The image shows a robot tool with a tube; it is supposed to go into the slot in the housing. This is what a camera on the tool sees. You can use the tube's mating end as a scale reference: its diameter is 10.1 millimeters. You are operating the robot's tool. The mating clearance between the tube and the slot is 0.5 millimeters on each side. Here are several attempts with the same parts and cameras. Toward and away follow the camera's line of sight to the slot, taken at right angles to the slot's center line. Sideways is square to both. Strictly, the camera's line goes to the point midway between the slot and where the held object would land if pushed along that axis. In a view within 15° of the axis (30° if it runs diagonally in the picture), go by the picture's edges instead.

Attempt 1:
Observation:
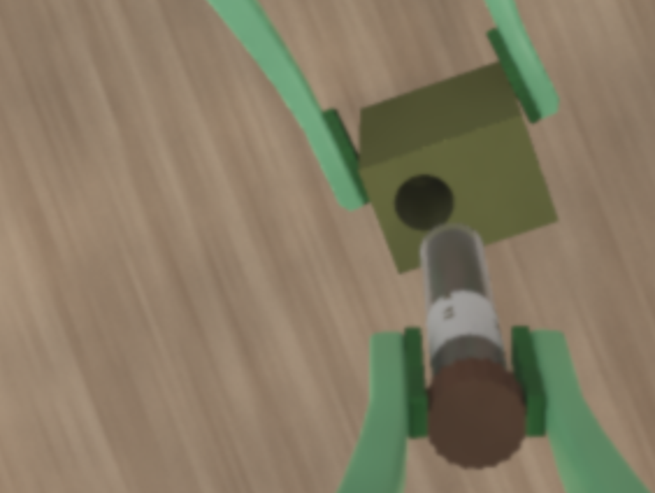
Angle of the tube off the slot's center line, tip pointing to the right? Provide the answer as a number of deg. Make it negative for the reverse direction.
0.0

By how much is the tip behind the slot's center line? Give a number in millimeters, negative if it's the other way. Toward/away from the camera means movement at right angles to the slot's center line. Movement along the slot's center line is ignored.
-3
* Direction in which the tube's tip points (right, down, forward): [0.01, -0.27, 0.96]

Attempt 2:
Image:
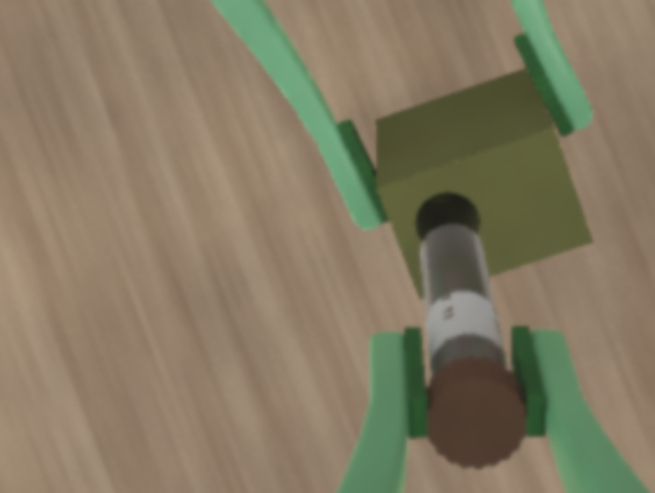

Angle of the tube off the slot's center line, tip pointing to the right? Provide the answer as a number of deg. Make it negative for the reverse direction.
0.0

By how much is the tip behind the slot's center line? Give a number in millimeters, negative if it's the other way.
0
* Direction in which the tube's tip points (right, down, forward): [0.01, -0.27, 0.96]

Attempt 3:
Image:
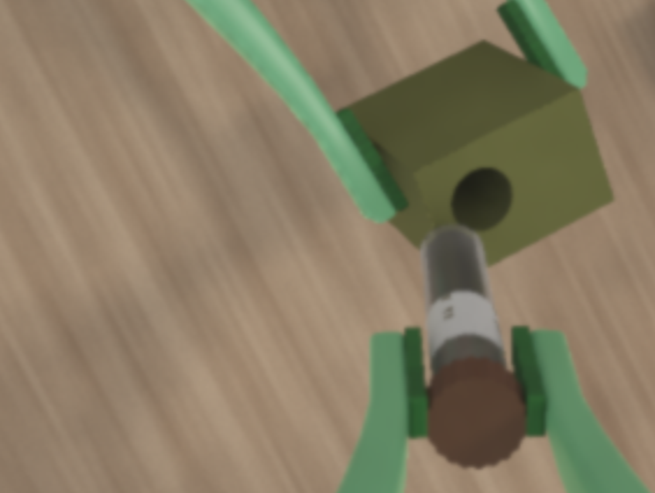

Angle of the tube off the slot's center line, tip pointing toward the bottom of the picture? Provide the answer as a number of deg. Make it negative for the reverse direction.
-14.7
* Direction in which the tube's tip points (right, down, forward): [0.01, -0.27, 0.96]

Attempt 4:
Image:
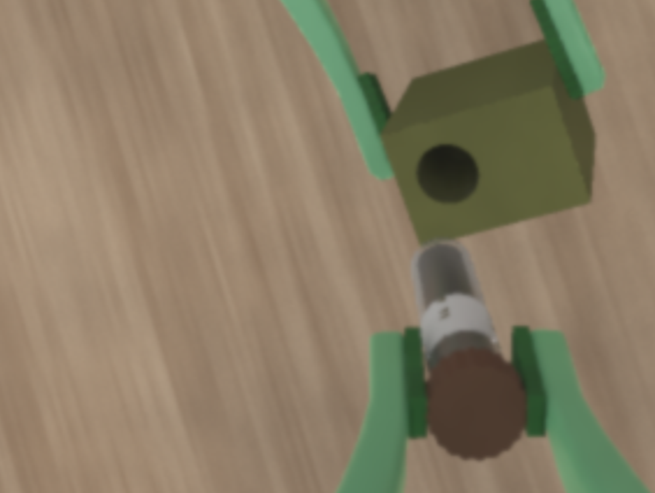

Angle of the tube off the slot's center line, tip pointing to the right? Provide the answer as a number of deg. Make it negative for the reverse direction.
-10.7

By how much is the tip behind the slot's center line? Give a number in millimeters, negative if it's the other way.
7
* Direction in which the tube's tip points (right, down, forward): [-0.03, -0.19, 0.98]

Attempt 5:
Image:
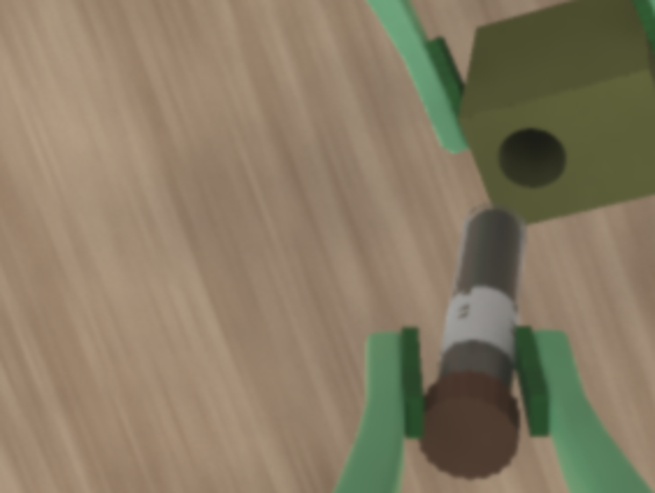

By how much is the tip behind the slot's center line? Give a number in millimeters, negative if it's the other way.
9
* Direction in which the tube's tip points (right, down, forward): [0.16, -0.38, 0.91]
